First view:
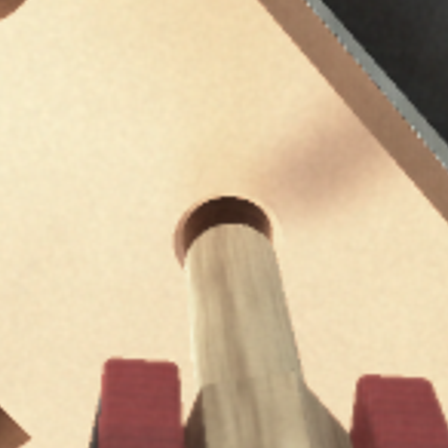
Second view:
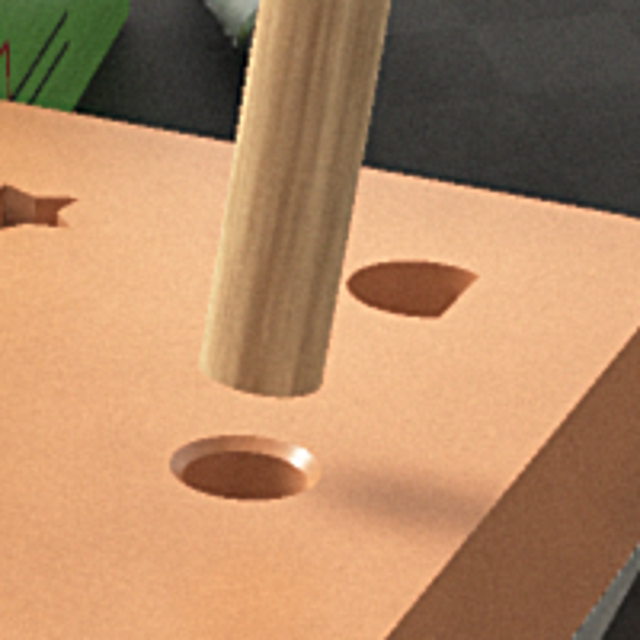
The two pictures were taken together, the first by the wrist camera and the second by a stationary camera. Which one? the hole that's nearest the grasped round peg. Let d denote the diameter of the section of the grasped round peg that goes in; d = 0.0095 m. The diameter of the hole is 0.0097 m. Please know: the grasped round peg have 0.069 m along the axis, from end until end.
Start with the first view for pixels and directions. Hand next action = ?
Swing the grasped round peg's back end 7 deg to the far side, pivoting on its tip. Move the grasped round peg 0.9 mm to the far side. Then slide it straight in.
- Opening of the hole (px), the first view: (228, 241)
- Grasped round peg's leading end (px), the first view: (231, 267)
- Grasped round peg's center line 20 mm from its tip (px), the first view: (243, 346)
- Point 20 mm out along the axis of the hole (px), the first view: (236, 336)
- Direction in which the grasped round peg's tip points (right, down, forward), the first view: [0.01, -0.34, 0.94]
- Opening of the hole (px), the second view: (245, 467)
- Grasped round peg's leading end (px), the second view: (260, 372)
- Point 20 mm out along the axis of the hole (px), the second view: (257, 223)
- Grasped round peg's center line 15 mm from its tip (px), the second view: (292, 187)
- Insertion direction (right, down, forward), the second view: [-0.03, 0.95, 0.31]
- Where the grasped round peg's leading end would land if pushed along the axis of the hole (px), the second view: (256, 465)
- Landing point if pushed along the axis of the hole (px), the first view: (228, 233)
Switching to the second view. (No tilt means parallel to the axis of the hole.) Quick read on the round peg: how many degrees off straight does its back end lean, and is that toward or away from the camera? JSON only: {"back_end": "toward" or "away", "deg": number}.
{"back_end": "away", "deg": 3}
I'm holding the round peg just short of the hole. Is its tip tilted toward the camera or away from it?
Toward the camera.
